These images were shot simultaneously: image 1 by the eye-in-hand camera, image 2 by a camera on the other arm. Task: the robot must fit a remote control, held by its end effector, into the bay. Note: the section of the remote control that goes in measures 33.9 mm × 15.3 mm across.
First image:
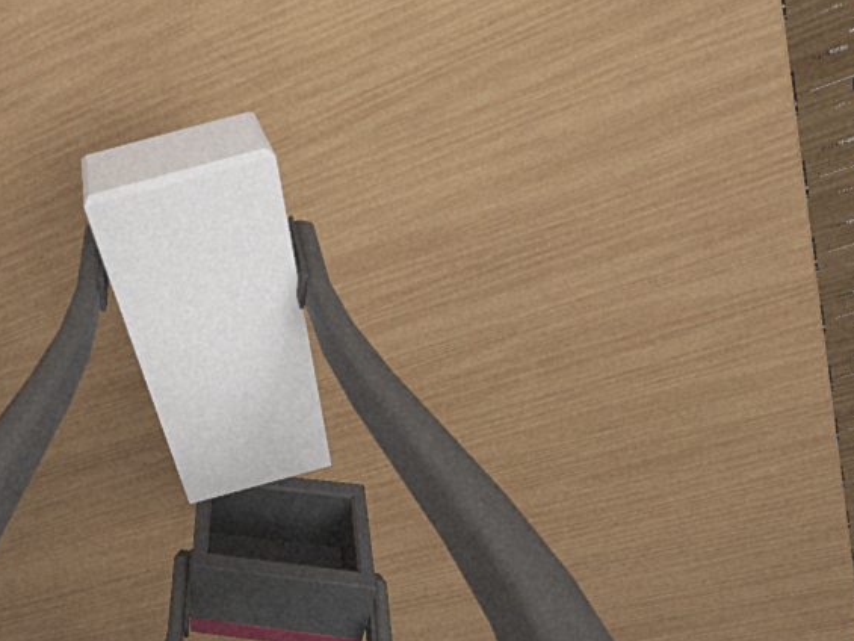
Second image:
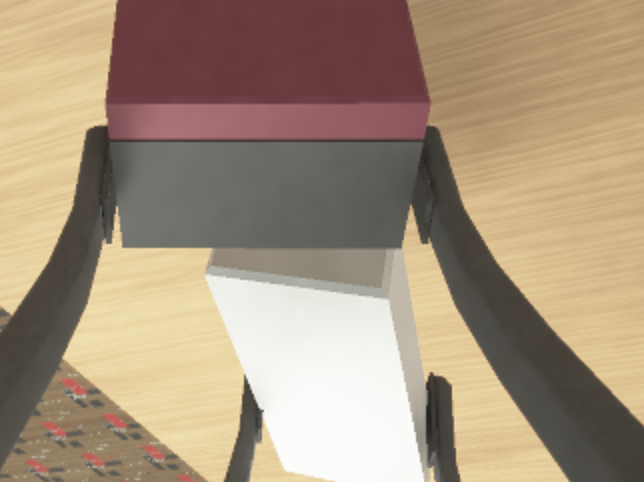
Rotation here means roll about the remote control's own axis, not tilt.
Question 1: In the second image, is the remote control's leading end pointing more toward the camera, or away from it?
toward
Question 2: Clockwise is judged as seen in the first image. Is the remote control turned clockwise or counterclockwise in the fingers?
counterclockwise
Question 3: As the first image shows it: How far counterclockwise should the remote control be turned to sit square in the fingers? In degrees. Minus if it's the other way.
-7
